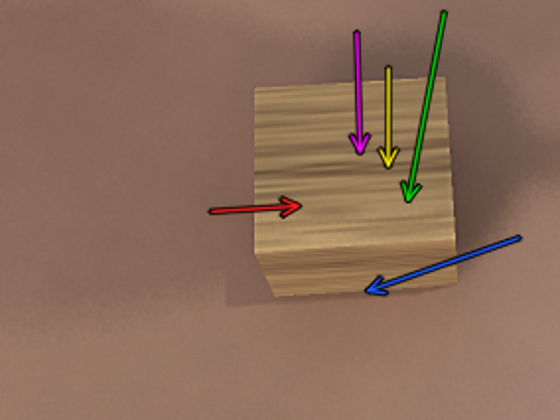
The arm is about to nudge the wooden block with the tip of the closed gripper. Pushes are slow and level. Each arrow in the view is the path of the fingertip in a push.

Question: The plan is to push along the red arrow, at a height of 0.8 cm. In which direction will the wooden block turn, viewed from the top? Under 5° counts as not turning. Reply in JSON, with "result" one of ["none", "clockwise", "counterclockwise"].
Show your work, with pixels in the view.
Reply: The push goes from (211, 211) to (298, 206).
In the view, it goes mostly right.
The center of mass is at (358, 188). Projected to the push's height, it's at (361, 203).
The push's line passes through the center of mass.
Pushing right, through the center of mass, slides it with almost no turn.
Answer: {"result": "none"}
